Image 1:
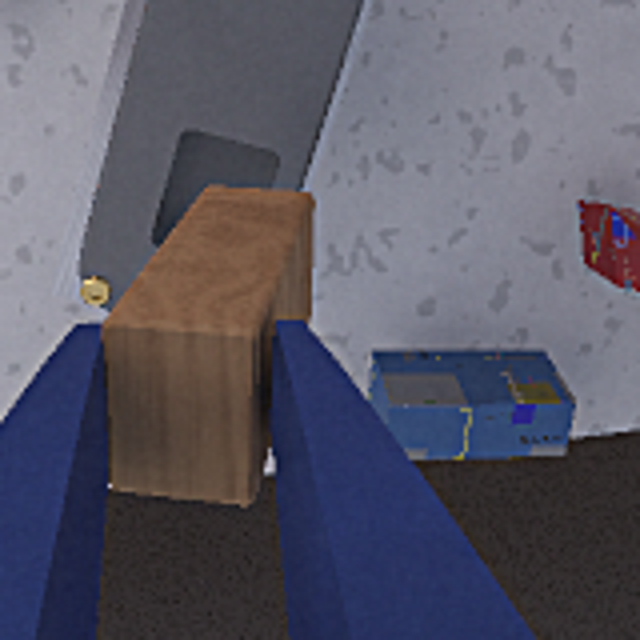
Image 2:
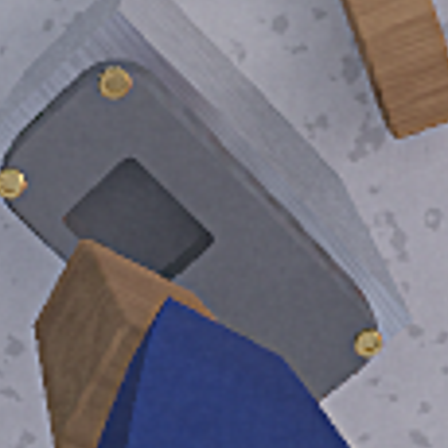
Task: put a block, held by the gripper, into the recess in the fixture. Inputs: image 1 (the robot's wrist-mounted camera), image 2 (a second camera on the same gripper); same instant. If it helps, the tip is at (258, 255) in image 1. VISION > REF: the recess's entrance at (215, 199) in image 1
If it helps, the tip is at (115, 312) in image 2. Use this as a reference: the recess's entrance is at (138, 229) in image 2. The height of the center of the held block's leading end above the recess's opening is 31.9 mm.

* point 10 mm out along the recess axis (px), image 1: (216, 215)
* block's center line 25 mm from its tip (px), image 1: (235, 302)
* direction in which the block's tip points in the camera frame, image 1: [0.24, -0.35, 0.91]
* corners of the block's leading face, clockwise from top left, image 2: (83, 240), (194, 297), (147, 381), (36, 327)
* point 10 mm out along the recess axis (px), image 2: (137, 245)
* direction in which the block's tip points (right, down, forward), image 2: [-0.14, -0.25, 0.96]
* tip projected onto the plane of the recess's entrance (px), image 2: (122, 255)
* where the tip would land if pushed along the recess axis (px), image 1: (247, 199)
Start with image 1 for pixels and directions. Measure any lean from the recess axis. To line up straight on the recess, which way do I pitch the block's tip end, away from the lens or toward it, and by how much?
Toward the lens, 5°
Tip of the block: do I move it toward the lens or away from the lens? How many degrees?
Toward the lens, 5°
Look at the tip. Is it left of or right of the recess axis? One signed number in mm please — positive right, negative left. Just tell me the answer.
+7
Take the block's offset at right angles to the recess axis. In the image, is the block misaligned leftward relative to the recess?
No
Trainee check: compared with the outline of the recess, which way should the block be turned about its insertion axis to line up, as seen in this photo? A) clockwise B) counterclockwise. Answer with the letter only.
A
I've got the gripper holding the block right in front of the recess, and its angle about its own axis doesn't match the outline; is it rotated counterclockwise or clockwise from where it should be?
It's rotated 16° counterclockwise from where it should be.
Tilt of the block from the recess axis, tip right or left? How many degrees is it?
12° right
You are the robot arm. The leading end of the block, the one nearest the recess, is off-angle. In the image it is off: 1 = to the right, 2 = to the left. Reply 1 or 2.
1
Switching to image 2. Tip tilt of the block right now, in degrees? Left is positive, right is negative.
+8°
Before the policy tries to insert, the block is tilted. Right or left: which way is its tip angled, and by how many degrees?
Left, 8 degrees
